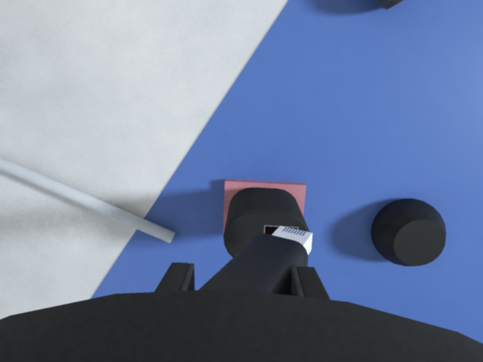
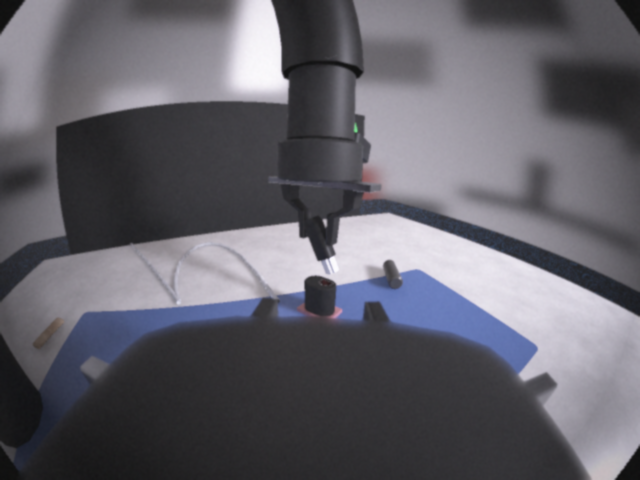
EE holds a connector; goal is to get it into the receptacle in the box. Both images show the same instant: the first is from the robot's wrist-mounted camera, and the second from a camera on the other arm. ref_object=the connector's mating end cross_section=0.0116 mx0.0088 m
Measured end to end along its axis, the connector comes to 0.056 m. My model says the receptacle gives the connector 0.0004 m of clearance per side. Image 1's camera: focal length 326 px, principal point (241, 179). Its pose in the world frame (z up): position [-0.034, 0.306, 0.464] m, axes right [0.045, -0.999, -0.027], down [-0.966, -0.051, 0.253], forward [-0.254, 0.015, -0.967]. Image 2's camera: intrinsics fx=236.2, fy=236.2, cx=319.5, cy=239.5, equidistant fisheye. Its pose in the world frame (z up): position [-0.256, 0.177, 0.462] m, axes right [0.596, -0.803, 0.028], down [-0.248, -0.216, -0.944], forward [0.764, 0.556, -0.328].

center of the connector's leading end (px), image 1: (295, 237)
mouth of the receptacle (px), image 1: (280, 235)
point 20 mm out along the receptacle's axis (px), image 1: (286, 261)
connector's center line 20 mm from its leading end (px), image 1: (273, 264)
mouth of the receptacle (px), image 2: (325, 282)
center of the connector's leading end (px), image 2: (332, 272)
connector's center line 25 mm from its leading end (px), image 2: (323, 248)
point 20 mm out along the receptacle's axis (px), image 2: (326, 264)
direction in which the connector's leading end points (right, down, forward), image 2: [0.36, 0.93, 0.08]
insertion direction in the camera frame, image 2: [-0.03, 0.94, 0.33]
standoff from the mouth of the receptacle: 11.1 mm
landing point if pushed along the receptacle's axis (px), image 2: (331, 282)
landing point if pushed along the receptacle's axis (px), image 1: (291, 225)
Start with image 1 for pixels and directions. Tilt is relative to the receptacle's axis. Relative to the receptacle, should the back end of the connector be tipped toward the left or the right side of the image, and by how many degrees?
Toward the right side, 26 degrees
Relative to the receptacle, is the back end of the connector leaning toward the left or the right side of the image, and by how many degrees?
Toward the left side, 26 degrees
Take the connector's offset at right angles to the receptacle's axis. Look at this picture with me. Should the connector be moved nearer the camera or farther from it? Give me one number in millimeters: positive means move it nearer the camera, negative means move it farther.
-3.2 mm
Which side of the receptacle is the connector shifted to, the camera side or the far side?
The camera side, 3.2 mm.
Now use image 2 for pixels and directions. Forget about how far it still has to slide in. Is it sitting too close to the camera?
No
